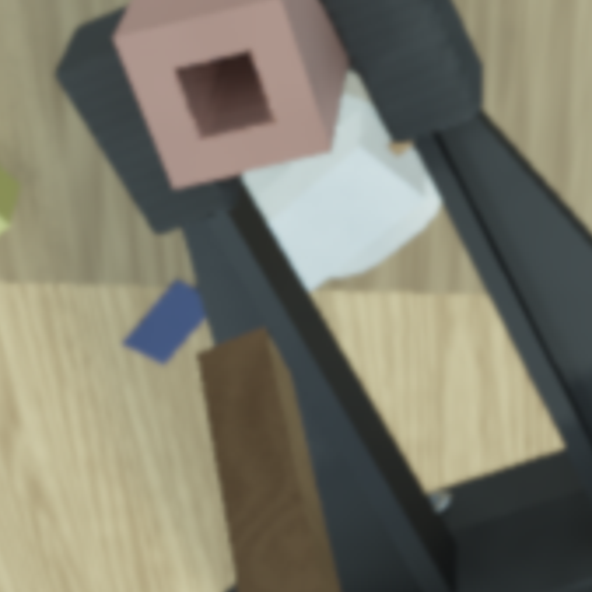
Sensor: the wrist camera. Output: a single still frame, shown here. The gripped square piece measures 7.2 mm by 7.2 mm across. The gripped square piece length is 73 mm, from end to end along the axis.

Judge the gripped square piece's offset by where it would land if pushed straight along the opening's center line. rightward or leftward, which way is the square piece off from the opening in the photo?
rightward

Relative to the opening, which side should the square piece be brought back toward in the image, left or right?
Left

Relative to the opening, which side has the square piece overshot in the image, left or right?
Right

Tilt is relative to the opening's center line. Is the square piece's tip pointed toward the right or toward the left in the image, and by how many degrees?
Toward the left, 16.6°

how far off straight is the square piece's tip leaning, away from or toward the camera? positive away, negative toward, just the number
-5.2°

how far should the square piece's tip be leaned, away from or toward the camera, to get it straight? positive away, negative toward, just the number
+5.2°

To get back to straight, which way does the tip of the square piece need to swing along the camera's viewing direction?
Away from the camera

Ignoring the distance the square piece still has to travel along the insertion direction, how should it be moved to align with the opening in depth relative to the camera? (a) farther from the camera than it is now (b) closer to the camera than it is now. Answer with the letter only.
b

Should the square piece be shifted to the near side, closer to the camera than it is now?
Yes
